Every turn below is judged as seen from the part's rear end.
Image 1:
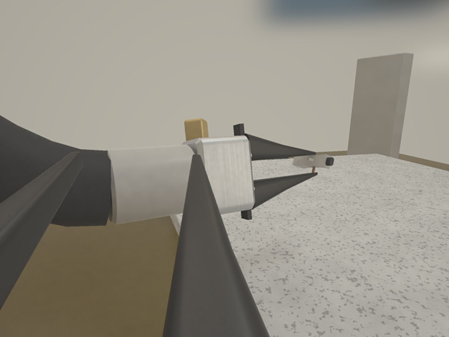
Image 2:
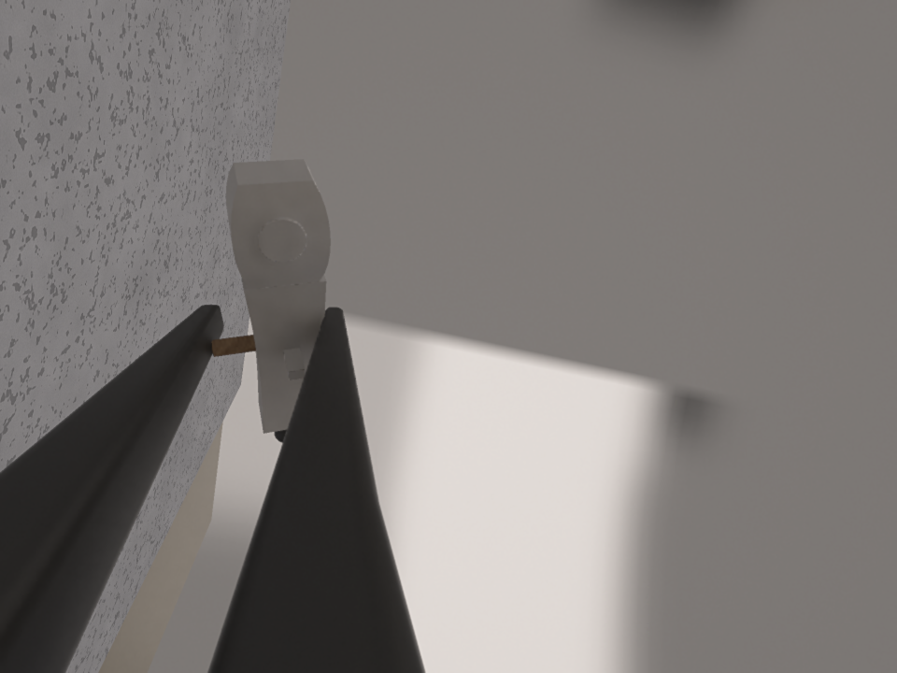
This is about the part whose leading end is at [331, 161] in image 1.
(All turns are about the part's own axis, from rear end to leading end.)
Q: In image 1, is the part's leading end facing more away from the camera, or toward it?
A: Toward
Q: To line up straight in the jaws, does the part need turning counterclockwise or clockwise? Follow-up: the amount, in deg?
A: 19° clockwise
